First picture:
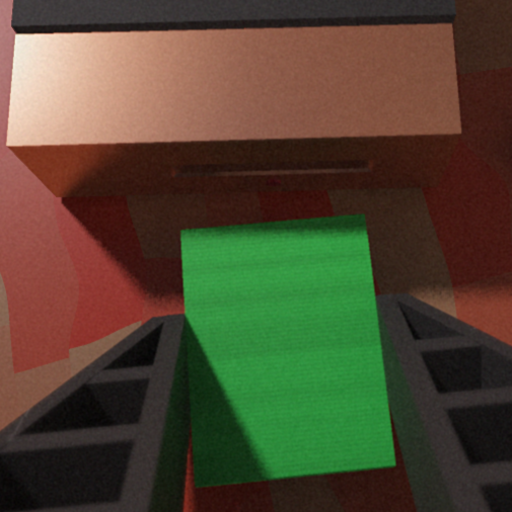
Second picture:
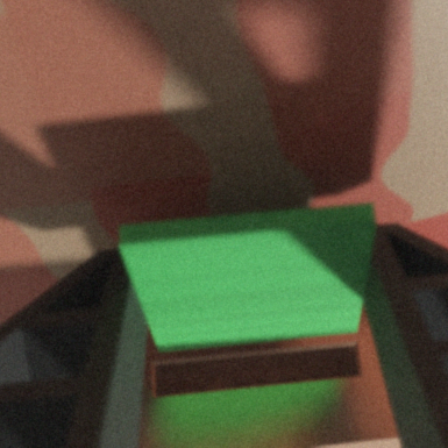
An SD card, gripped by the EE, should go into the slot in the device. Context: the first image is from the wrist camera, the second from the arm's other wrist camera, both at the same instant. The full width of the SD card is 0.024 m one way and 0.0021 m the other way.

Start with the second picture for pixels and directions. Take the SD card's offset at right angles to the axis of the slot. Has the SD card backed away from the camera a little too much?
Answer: Yes
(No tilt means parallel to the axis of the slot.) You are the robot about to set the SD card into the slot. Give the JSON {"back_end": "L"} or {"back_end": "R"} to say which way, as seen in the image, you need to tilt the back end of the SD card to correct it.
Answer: {"back_end": "R"}
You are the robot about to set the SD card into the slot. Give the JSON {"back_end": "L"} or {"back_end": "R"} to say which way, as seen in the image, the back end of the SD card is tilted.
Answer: {"back_end": "L"}
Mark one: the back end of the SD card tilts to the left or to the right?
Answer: left
